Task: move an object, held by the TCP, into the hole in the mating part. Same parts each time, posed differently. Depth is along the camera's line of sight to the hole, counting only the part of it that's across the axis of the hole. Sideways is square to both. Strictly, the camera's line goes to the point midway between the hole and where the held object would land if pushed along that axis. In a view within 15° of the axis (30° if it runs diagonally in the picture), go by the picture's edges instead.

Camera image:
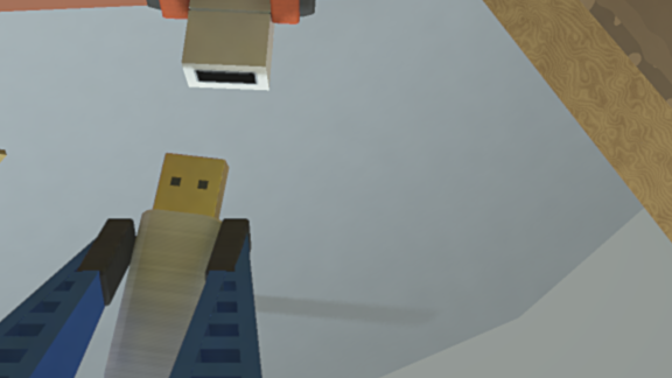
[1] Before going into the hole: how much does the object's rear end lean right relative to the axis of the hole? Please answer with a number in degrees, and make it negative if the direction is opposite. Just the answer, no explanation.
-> -5
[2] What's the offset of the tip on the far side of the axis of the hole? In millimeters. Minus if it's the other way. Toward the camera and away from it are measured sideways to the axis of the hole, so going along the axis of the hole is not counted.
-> -3
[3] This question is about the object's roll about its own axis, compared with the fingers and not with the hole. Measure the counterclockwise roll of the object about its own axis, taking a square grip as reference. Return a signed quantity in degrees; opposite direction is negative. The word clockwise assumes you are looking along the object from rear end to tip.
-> 0
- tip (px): (197, 159)
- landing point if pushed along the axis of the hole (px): (209, 67)
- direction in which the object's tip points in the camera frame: [0.12, -0.93, 0.35]

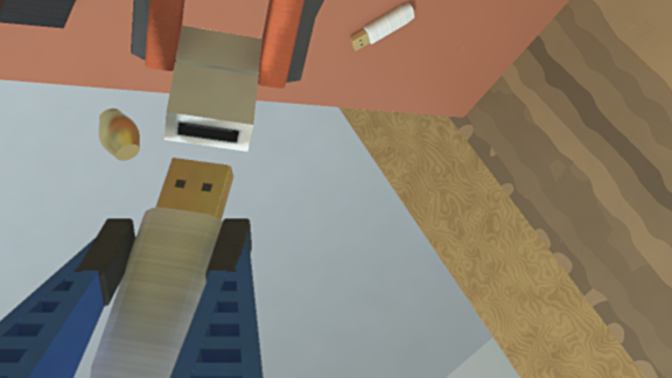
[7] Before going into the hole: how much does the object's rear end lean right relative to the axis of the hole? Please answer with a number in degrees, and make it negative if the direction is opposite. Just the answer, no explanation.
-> -8
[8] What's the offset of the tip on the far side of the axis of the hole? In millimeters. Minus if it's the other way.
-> 0
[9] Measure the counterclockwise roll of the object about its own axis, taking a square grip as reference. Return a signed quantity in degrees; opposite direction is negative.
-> 0
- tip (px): (203, 166)
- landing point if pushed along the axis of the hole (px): (208, 132)
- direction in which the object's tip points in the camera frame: [0.16, -0.84, 0.52]

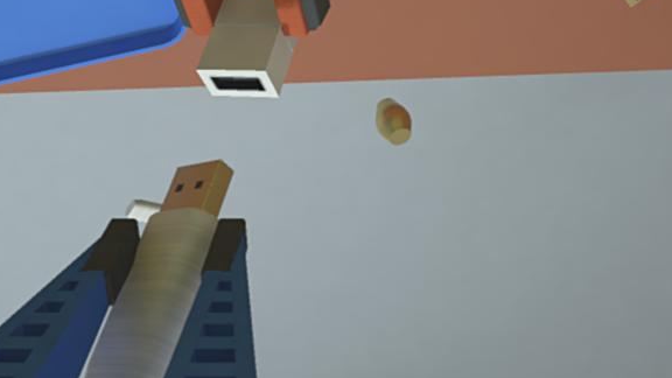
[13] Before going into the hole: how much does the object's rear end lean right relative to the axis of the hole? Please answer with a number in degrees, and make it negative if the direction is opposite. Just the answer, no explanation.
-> -1
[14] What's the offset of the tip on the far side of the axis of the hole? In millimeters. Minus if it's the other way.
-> -12
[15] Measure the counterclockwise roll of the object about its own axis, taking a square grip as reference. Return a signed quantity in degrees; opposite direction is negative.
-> 31
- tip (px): (206, 168)
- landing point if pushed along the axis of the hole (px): (246, 55)
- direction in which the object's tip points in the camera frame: [0.21, -0.81, 0.54]

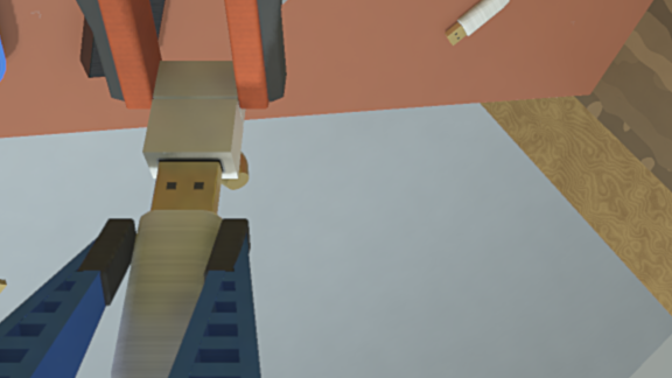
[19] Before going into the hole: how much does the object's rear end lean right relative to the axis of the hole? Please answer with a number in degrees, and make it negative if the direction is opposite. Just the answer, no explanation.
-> 0
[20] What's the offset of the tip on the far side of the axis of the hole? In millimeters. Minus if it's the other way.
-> 0
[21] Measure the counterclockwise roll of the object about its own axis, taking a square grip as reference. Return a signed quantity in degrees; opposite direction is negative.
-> 0
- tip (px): (191, 167)
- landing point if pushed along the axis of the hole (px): (191, 165)
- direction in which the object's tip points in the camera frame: [0.00, -0.83, 0.56]

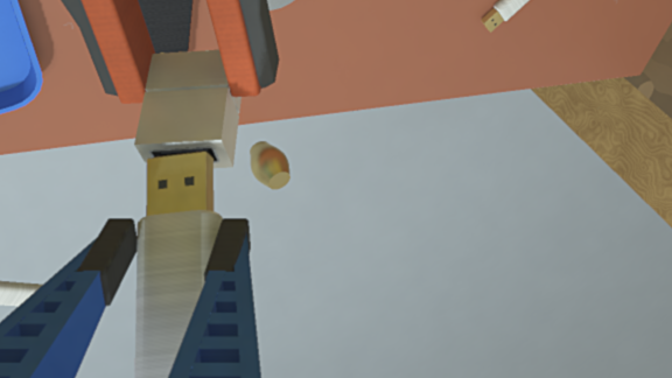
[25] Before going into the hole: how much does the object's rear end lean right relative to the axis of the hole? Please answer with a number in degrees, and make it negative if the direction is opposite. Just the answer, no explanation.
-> 8
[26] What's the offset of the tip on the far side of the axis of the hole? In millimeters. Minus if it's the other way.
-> -2
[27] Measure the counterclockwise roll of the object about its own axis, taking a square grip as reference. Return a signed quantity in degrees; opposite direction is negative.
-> 7
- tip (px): (180, 158)
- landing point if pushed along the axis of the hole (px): (181, 150)
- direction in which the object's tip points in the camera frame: [-0.08, -0.94, 0.32]

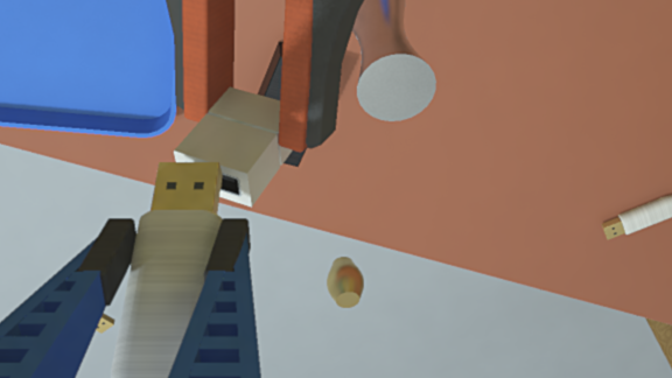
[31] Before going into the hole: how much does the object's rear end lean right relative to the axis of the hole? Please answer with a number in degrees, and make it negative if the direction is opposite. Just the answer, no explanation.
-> 26
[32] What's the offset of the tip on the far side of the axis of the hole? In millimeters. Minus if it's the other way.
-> -4
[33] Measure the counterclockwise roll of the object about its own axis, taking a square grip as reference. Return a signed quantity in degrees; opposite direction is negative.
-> 0
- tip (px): (191, 167)
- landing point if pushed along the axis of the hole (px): (201, 154)
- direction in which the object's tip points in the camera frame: [0.00, -0.83, 0.56]

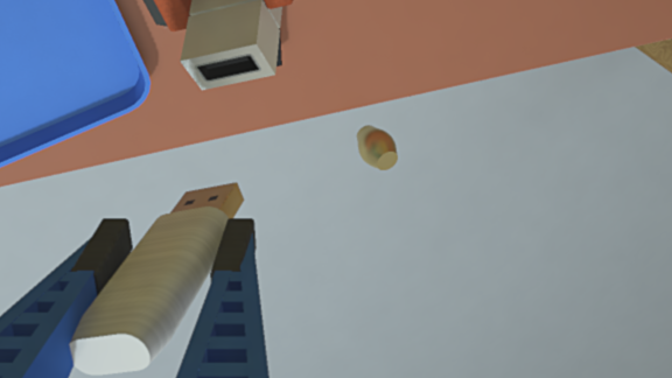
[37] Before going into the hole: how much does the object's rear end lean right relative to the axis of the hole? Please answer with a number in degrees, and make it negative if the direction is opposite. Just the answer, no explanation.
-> -15
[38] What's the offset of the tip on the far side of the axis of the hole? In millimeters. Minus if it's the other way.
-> 13
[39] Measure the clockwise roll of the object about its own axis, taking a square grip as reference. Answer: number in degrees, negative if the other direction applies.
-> -16
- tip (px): (215, 195)
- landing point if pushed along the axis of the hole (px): (227, 106)
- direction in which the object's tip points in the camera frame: [0.16, -0.46, 0.87]

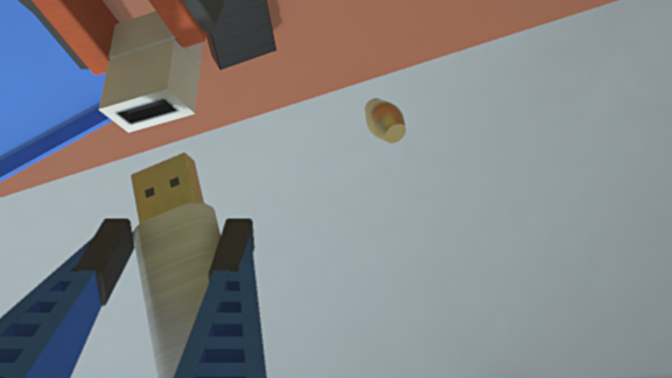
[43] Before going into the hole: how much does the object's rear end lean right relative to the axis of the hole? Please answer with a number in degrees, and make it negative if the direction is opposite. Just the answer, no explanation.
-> 16
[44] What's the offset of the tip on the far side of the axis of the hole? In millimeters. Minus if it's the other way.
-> -4
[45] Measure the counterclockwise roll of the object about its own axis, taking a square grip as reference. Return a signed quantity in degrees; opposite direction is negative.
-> 15
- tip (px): (162, 167)
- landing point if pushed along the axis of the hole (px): (171, 103)
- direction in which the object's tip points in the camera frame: [-0.30, -0.83, 0.47]
